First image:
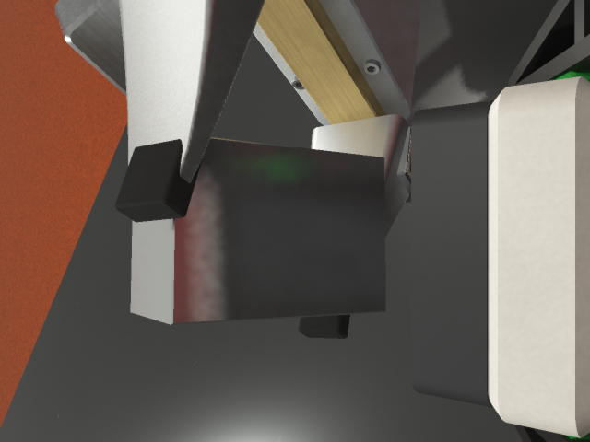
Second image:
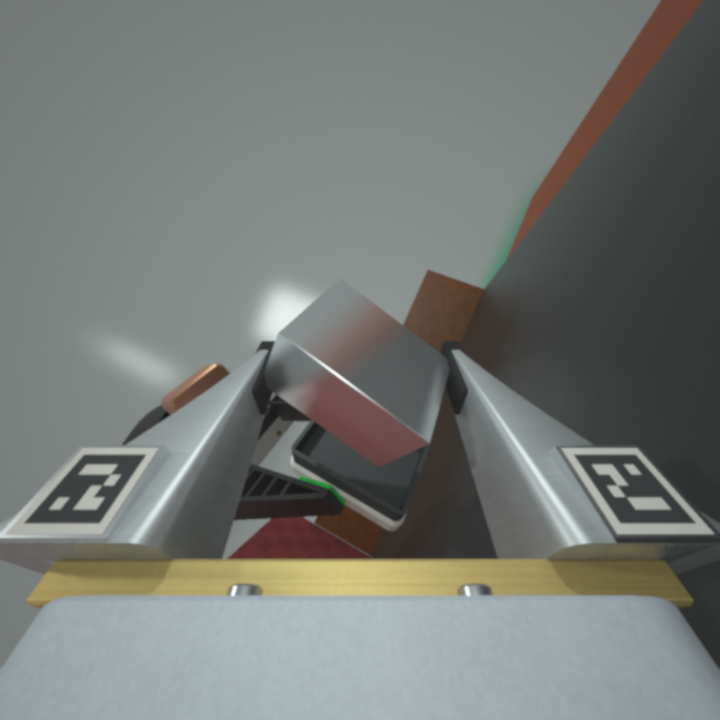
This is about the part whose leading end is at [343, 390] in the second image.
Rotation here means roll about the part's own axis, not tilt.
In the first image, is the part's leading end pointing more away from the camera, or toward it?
toward
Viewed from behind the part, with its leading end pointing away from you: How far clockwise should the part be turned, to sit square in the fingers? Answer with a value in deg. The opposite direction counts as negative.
-26.8
